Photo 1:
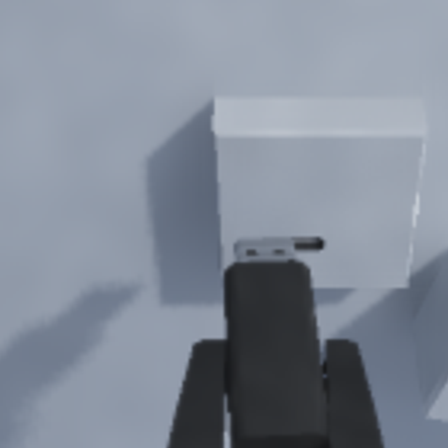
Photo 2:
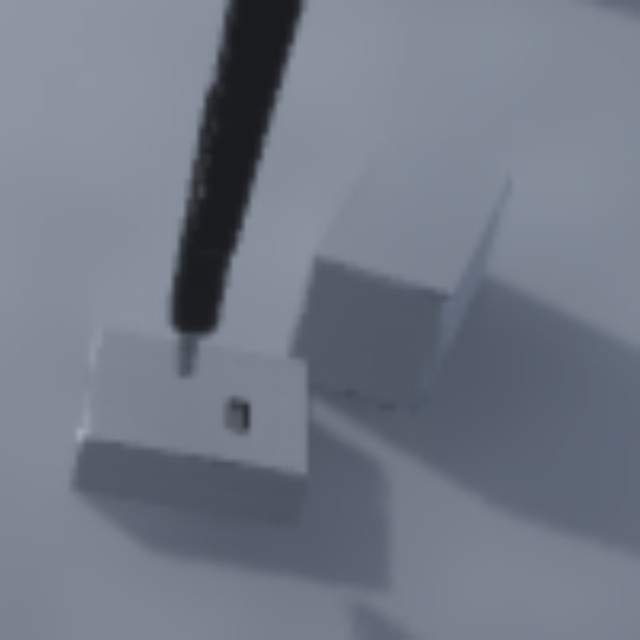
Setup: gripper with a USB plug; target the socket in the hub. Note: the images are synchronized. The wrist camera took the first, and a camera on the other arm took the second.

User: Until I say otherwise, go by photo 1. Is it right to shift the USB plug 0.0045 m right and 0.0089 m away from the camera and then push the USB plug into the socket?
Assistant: Not yet. Tilt the USB plug's rear end 3° left, pivoting on its leading end. Then make that move, and guide it straight in.
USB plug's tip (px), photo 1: (264, 243)
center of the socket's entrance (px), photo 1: (295, 244)
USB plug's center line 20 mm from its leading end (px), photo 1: (272, 349)
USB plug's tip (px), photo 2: (184, 362)
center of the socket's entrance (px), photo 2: (238, 416)
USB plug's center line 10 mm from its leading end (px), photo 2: (197, 294)
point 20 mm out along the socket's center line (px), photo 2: (269, 287)
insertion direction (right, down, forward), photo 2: [-0.08, 0.77, 0.63]
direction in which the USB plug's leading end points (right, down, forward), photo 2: [-0.07, 0.81, 0.58]
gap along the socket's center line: 0.0096 m
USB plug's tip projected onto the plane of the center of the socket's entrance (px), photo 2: (171, 423)
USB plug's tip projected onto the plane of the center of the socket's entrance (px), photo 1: (264, 198)

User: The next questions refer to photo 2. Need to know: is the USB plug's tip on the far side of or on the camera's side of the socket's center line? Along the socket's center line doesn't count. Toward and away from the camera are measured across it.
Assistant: camera's side

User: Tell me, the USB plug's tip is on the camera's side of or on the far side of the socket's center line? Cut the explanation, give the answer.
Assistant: camera's side
